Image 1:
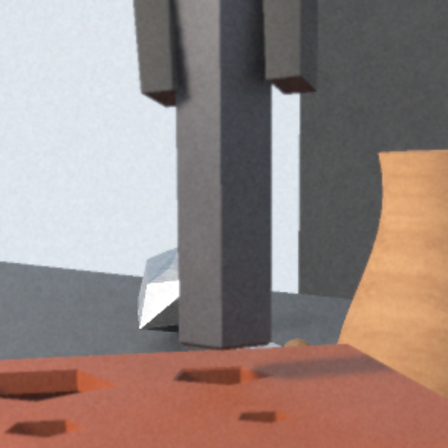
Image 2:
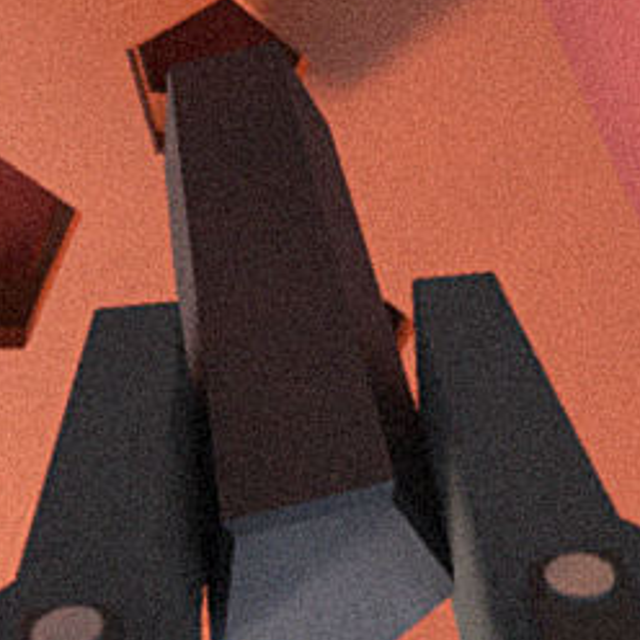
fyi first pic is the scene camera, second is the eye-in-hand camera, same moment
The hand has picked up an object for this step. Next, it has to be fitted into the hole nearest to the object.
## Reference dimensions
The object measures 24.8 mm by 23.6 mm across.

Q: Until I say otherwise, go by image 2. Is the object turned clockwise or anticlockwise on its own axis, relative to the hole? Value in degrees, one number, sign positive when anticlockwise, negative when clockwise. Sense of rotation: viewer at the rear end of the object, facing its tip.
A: -17

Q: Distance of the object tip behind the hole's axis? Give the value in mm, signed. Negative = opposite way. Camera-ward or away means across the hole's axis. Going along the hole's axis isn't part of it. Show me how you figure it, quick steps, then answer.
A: Image 2: tip at [239, 117], hole at [219, 86]
Image 1: tip at [226, 343], hole at [220, 375]
Let g be the gap along the axis, d the offset away from image 2's camera, and s the offset to the right in image 2
s ≈ 2.0 mm
In image 2 it looks 4.8 mm out along the axis: 0.43 g + 0.9 d - 0.01 s = 4.8
In image 1 it looks 8.6 mm out along the axis: 0.98 g - 0.18 d - 0.03 s = 8.6
Solving: g = 9.0 mm, d = 1.0 mm
Answer: 1.0
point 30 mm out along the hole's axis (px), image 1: [219, 264]
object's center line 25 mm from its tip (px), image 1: [226, 250]
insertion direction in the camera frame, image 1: [0.03, 0.97, 0.25]
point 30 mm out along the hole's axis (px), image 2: [237, 185]
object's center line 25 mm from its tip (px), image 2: [256, 204]
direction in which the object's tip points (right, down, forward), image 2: [-0.17, -0.61, 0.77]
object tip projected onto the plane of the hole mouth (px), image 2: [234, 90]
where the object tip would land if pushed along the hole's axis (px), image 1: [226, 375]

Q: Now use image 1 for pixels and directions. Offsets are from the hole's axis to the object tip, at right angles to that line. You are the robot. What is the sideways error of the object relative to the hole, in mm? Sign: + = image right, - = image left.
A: +1.8 mm
